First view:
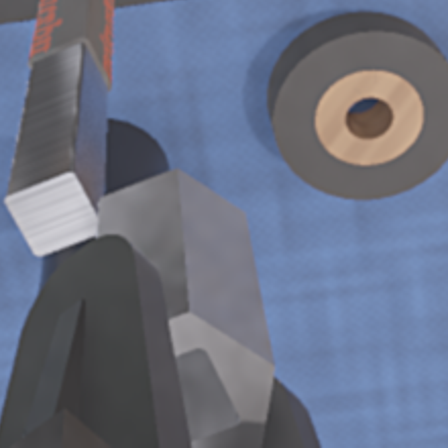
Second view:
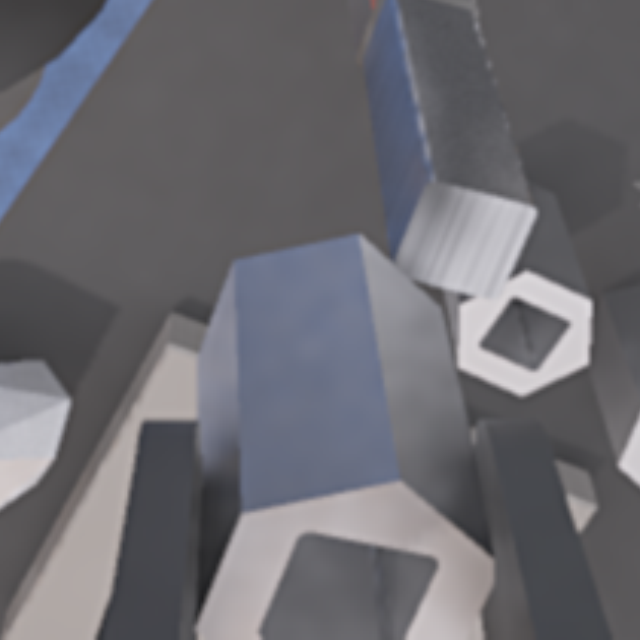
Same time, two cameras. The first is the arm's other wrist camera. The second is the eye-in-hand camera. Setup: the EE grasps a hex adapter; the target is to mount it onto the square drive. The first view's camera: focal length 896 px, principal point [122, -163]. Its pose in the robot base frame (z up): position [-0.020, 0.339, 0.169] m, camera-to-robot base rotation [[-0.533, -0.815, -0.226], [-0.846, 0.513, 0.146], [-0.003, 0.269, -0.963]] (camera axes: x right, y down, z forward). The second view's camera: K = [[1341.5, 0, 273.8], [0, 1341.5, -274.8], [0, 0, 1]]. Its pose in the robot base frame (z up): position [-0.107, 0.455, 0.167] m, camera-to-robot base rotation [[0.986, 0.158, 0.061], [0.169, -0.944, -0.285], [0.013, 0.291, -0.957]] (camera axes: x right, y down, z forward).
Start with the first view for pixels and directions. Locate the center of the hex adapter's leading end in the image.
[167, 240]
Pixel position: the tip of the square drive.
[54, 214]
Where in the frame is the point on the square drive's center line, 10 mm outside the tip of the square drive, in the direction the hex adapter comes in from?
[47, 274]
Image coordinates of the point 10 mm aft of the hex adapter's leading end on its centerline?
[171, 299]
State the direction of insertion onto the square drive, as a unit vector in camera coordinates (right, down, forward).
[0.00, -0.27, 0.96]
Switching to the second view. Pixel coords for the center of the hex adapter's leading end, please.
[318, 331]
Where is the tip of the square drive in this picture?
[463, 241]
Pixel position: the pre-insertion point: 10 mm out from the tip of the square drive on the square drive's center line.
[483, 329]
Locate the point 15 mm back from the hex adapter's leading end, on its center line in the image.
[335, 485]
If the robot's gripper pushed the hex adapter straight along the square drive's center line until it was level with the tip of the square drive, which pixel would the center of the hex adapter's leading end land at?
[318, 326]
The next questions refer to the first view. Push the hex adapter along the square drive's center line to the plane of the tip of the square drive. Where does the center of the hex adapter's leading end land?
[167, 237]
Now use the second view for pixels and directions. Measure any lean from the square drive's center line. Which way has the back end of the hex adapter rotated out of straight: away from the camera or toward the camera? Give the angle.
Away from the camera, 2°
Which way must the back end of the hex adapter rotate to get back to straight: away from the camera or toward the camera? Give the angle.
Toward the camera, 2°
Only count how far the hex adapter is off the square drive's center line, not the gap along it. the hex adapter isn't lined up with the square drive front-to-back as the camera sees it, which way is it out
back, away from the camera
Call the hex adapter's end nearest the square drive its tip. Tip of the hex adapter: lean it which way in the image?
Right
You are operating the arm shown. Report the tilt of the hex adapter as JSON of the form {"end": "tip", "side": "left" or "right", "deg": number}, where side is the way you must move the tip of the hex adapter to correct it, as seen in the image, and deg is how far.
{"end": "tip", "side": "right", "deg": 2}
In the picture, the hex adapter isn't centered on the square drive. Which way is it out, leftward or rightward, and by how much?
Leftward, 12.9 mm
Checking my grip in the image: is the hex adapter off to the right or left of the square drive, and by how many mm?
Left, 12.9 mm
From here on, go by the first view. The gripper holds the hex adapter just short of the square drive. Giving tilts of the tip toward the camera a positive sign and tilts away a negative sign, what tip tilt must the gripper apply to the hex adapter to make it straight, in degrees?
+3°
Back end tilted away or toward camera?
toward
